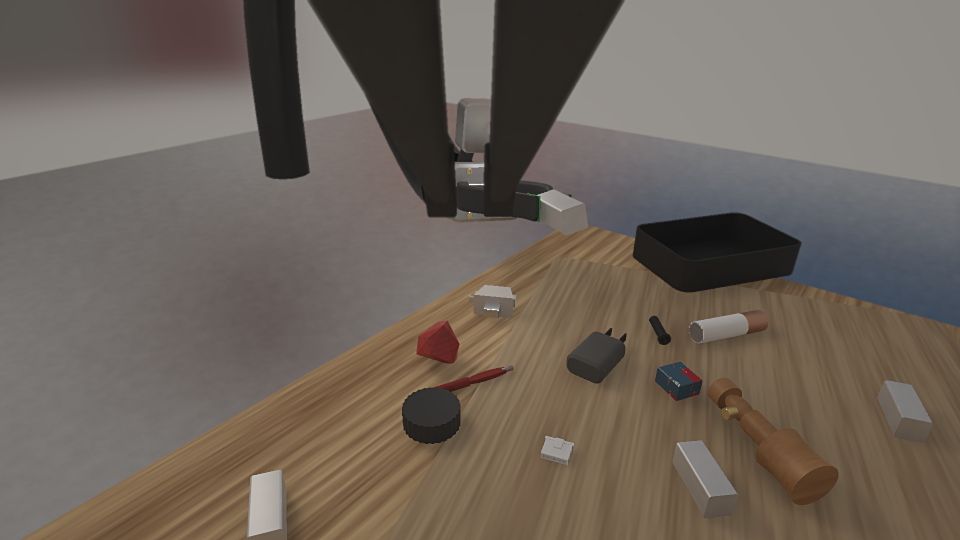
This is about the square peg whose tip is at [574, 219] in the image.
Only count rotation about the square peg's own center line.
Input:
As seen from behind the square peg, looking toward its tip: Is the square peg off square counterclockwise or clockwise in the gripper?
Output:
Clockwise
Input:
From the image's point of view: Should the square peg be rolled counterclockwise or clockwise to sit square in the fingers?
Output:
Clockwise
